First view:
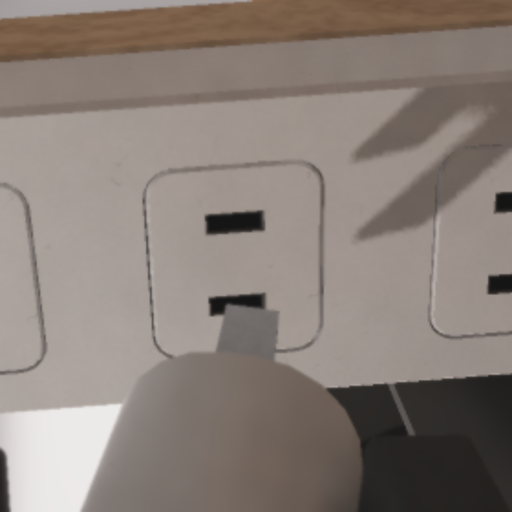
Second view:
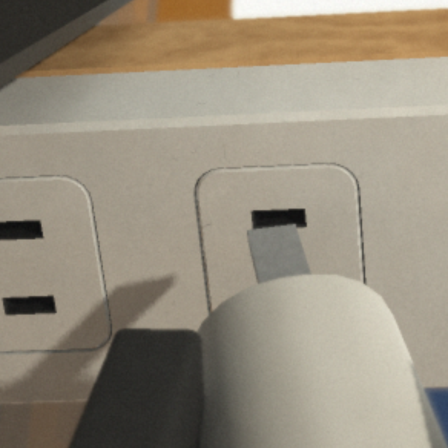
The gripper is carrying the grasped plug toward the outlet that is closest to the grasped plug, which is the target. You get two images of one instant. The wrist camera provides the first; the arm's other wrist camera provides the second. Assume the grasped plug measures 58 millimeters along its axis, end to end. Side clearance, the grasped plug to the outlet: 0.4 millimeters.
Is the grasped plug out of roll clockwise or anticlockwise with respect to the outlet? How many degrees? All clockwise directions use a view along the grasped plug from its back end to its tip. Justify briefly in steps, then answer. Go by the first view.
Across its tip, its midline runs from [225, 354] to [276, 361]
Matched to the outlet, that would run from [225, 356] to [276, 360]
So it's rolled about 4° clockwise
So: Clockwise, 4°
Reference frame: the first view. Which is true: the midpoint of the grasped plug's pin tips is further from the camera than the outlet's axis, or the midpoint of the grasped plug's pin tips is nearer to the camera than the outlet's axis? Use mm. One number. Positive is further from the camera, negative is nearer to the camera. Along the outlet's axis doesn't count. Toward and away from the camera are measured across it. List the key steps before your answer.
The first view: tip at [250, 358], outlet at [236, 264]
The second view: tip at [271, 270], outlet at [282, 257]
Let g be the gap along the axis, d the offset away from the first view's camera, and s the offset to the right in the first view
s ≈ -1.3 mm
In the first view it looks 11.1 mm out along the axis: 0.55 g + 0.84 d + 0.01 s = 11.1
In the second view it looks 1.9 mm out along the axis: 0.53 g - 0.77 d + 0.35 s = 1.9
Solving: g = 12.1 mm, d = 5.3 mm
So: 5.3
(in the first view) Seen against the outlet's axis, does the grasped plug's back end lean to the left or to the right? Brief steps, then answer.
Tip at [250, 358]
20 mm back along its center line: [232, 476]
If it were straight, that would be at [284, 494]
The difference has a component of 46.6 px to the left
At about 10.23 px/mm, that's 46.6 / 10.23 = 4.6 mm
Its back end leans asin(4.6 / 20) = 13° that way, so its tip points to the right
So: Left
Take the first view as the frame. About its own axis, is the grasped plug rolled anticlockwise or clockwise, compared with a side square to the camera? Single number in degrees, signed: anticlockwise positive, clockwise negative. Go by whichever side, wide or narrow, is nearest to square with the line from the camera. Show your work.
Across its tip, its midline runs from [225, 354] to [276, 361]
Square to the camera, that would run from [225, 352] to [276, 364]
So it's rolled about 5° anticlockwise
So: 5
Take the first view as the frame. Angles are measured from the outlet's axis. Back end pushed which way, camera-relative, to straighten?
Away from the camera.
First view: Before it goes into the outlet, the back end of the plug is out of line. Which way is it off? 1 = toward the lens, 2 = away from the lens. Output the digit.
1
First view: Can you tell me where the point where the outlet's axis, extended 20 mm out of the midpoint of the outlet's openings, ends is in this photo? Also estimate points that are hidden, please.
[263, 363]
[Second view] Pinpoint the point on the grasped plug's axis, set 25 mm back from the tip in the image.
[307, 409]
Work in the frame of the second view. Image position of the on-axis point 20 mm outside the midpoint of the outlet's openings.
[267, 342]
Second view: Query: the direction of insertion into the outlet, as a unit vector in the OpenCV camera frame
[0.02, -0.29, 0.96]
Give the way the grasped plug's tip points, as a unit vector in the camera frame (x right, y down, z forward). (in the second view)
[-0.24, -0.36, 0.90]
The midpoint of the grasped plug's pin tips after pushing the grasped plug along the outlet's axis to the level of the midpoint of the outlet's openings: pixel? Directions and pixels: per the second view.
[280, 224]
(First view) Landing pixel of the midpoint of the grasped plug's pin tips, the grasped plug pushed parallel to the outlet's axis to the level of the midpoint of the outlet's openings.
[235, 299]
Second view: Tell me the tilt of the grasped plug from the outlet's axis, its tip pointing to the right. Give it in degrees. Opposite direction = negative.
-15
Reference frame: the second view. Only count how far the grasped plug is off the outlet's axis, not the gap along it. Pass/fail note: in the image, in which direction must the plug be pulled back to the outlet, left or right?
Right
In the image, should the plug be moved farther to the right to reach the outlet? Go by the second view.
Yes
